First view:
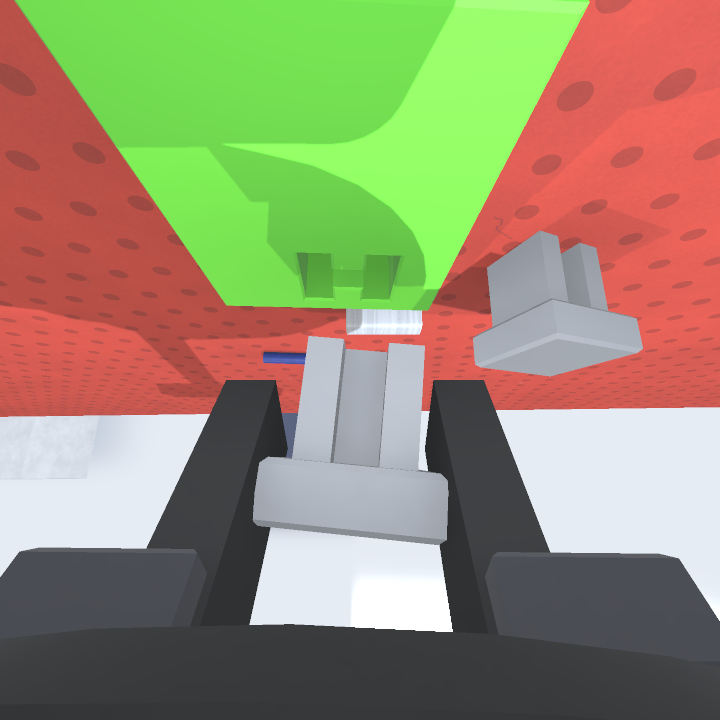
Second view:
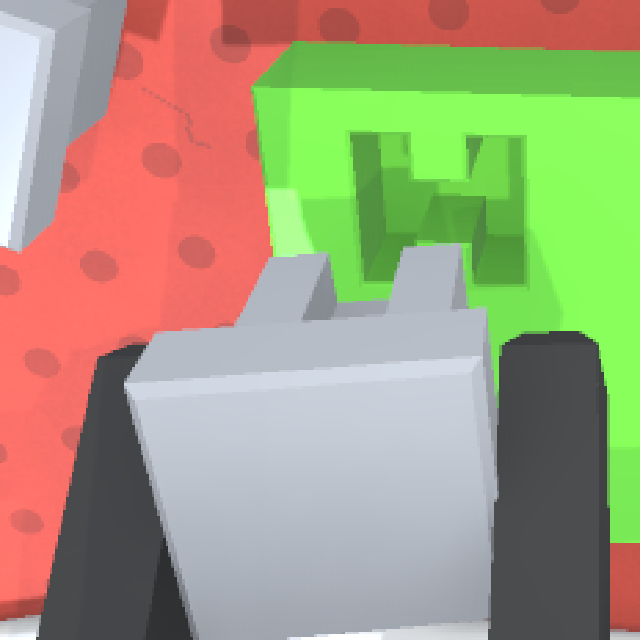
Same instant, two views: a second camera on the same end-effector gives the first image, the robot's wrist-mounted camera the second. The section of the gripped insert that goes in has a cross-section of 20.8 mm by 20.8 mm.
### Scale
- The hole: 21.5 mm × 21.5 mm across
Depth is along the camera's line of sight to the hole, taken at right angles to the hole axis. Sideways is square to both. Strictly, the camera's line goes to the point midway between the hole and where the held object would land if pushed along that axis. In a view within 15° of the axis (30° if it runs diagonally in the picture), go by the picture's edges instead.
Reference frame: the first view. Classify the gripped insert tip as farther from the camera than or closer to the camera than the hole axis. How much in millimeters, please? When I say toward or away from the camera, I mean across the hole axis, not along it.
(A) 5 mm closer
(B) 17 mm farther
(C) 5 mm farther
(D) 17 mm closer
A
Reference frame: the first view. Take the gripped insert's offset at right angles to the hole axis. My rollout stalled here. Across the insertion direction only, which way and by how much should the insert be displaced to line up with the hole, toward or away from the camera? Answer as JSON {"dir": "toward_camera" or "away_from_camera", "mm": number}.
{"dir": "away_from_camera", "mm": 5}
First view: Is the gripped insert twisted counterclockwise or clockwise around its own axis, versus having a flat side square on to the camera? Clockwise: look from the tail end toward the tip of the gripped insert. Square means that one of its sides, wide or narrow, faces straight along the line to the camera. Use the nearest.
counterclockwise
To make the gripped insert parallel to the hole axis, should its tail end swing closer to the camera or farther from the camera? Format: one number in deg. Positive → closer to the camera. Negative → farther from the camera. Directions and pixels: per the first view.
2
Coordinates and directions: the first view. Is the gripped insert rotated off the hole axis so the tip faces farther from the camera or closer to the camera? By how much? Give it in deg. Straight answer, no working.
closer, 2°
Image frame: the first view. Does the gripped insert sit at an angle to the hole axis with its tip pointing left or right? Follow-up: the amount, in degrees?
right, 5°
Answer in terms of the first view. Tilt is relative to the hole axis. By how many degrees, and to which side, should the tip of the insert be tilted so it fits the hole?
5° to the left
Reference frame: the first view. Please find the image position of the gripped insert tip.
(366, 355)
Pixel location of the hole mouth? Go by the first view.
(348, 280)
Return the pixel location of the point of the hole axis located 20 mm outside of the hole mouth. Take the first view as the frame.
(346, 364)
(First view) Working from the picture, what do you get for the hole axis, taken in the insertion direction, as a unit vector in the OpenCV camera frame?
[0.01, -0.96, 0.29]
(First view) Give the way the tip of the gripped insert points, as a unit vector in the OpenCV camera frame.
[0.09, -0.96, 0.26]
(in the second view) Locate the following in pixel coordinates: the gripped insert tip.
(378, 330)
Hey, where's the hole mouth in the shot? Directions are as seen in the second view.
(440, 214)
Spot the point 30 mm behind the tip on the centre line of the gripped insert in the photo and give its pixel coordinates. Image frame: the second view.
(332, 505)
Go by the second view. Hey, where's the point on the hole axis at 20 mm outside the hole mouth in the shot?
(410, 295)
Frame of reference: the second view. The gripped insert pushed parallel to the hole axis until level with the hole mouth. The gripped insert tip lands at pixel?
(411, 248)
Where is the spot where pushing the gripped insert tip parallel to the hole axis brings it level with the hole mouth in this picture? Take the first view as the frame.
(367, 270)
